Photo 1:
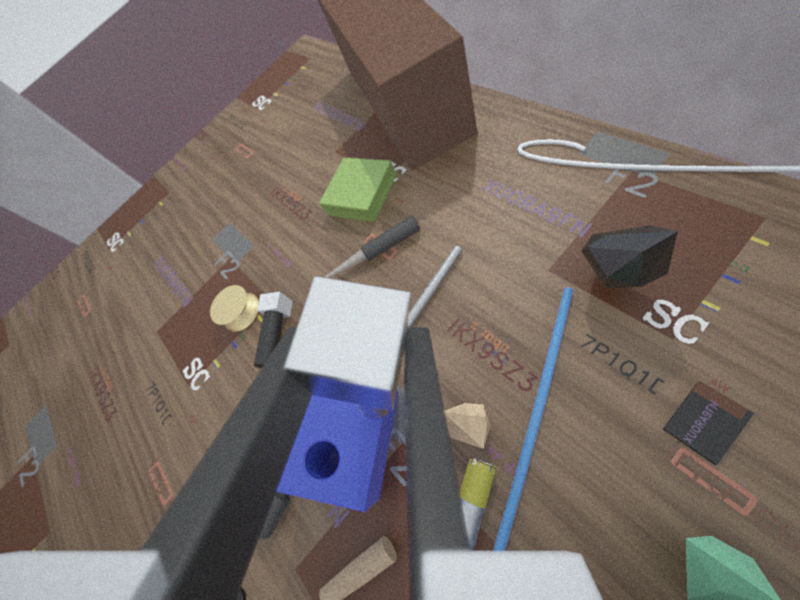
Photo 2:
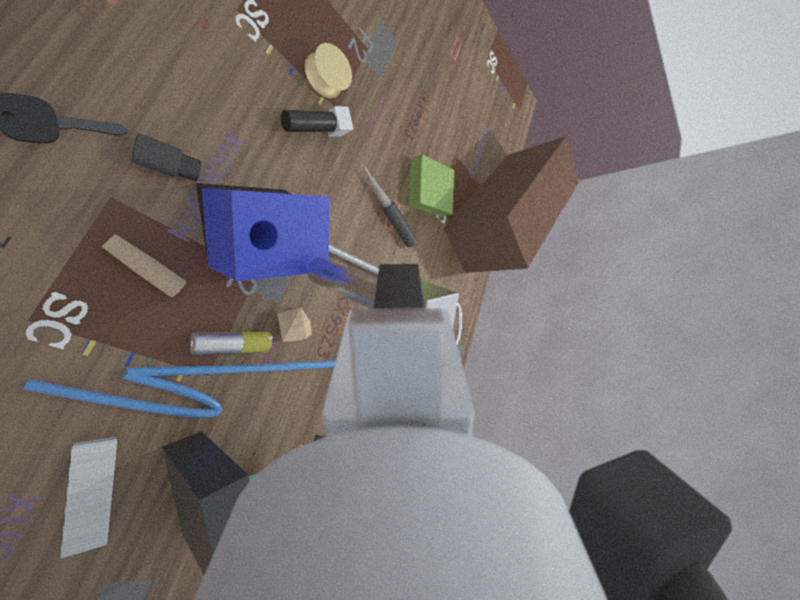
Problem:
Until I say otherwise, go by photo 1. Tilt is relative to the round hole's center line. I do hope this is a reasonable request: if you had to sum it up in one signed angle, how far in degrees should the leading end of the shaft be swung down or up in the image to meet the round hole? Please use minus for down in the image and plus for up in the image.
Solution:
+2°
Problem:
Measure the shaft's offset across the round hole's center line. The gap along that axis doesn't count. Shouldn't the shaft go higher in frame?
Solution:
No
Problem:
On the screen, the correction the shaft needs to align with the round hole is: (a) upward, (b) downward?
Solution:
(b) downward
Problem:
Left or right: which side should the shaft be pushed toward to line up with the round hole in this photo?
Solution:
left
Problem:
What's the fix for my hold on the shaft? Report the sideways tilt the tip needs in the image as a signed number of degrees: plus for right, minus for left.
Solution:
5°
